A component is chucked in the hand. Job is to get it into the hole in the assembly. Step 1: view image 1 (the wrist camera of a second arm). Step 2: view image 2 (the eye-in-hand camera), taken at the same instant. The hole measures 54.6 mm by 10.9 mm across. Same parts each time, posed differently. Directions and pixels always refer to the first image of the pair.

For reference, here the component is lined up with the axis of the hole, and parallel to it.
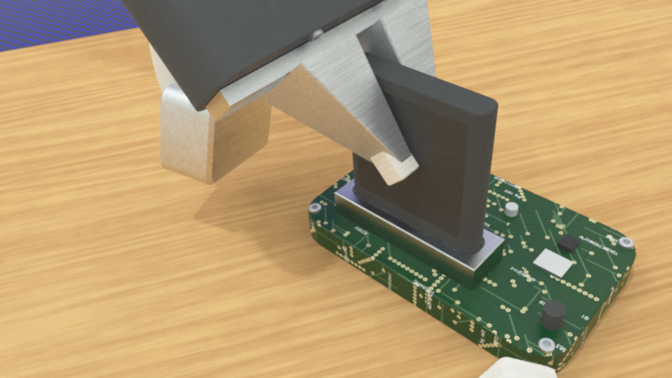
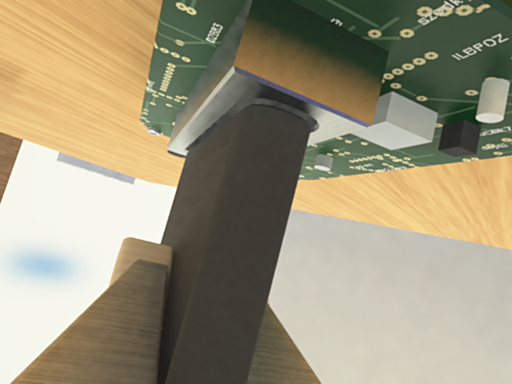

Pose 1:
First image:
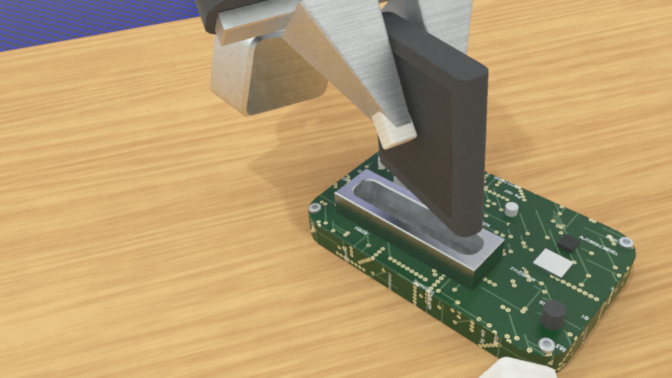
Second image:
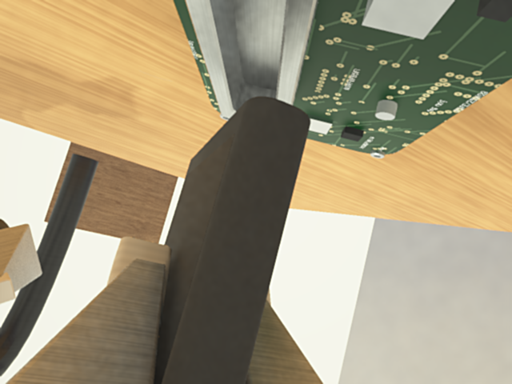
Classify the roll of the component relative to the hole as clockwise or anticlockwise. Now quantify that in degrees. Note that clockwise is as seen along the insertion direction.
20° clockwise
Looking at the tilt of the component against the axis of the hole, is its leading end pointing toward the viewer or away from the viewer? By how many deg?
2° toward
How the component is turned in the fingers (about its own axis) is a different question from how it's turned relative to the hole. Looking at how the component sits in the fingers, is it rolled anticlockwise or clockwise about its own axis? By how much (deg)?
1° anticlockwise
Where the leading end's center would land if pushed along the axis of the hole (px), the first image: [426, 219]
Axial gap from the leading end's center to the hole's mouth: 13.5 mm

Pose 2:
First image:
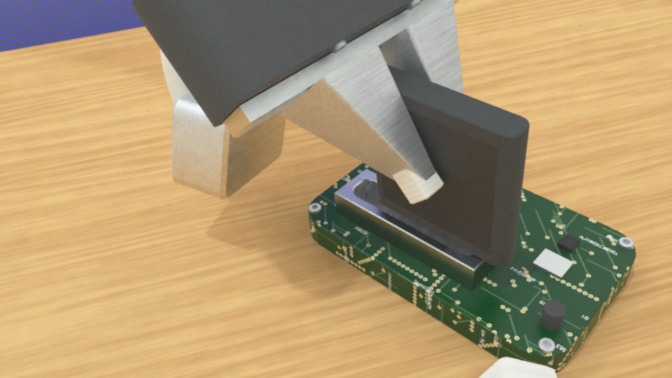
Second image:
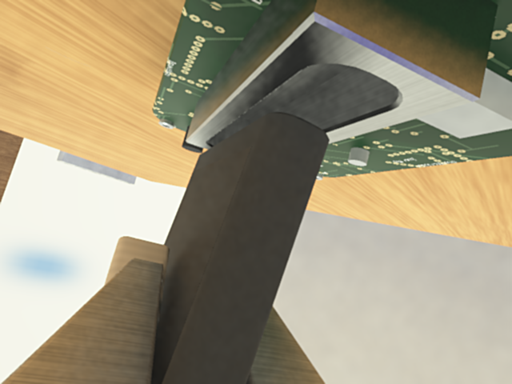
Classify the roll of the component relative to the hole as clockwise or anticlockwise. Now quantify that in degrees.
0°
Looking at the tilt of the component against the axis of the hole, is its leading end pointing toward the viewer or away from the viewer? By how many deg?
5° away
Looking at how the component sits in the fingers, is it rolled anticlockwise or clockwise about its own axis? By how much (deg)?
0°
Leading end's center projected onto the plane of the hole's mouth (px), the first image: [442, 228]
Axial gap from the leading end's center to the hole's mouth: 1.4 mm
